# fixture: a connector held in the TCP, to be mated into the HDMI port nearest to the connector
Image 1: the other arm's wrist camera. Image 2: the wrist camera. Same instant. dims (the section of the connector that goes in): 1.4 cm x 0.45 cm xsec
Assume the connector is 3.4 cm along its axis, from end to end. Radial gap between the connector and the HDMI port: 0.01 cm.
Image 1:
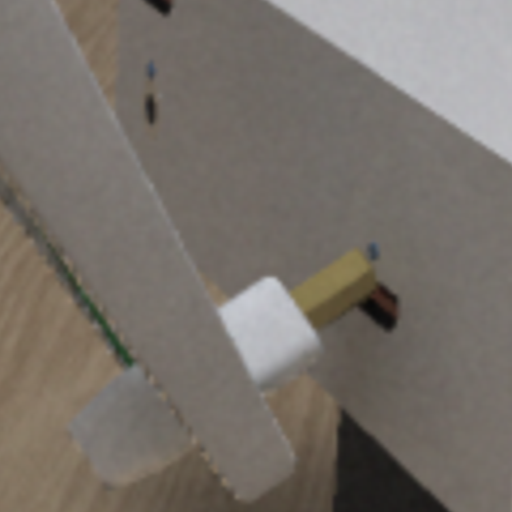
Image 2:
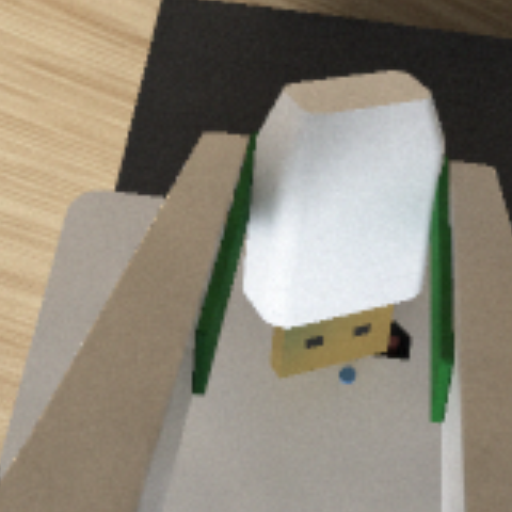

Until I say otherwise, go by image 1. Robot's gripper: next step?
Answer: Swing the connector's rear end 30° up in the image and 12° toward the camera, pivoting on its tip. Roll it 31° clockwise, as seen from its rear end. Move the connector 2.6 mm down in the image and 4.0 mm away from the camera. Then slide it straight in.
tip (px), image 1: [363, 273]
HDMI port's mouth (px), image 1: [372, 297]
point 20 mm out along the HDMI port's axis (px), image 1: [191, 310]
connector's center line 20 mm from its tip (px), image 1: [204, 380]
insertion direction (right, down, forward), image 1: [0.88, -0.09, 0.48]
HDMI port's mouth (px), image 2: [352, 334]
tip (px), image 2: [325, 354]
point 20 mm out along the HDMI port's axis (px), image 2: [365, 264]
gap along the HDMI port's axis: 2.3 mm
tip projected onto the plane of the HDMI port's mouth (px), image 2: [324, 361]
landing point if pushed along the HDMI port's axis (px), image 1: [384, 272]
